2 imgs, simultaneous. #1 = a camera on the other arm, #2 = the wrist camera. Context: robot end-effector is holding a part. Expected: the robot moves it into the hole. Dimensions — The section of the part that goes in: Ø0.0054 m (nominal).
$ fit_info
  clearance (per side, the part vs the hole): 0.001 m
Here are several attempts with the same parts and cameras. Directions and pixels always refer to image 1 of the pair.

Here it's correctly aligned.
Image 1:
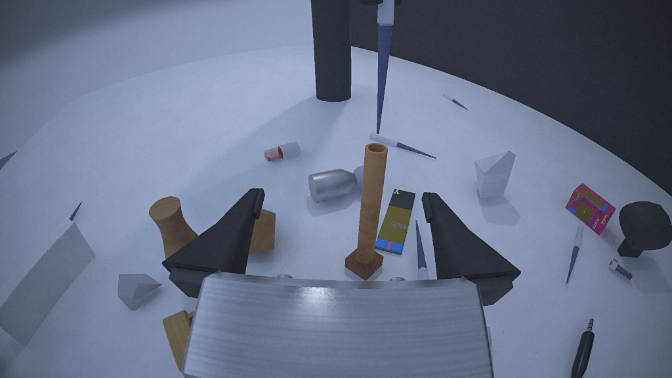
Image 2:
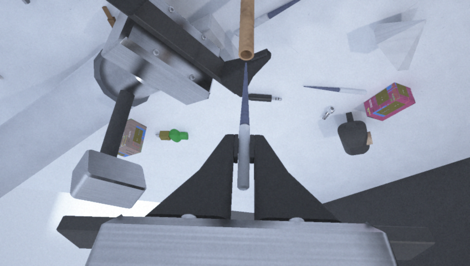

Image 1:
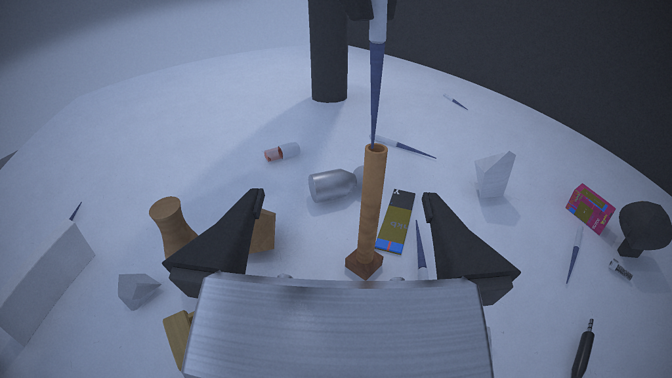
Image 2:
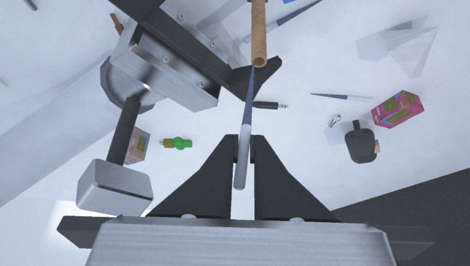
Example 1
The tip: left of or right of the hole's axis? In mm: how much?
left, 1.8 mm

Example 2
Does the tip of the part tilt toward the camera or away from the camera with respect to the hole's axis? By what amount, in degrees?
away, 5 degrees
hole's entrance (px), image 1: (376, 148)
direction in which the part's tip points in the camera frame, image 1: [0.02, 0.75, 0.66]
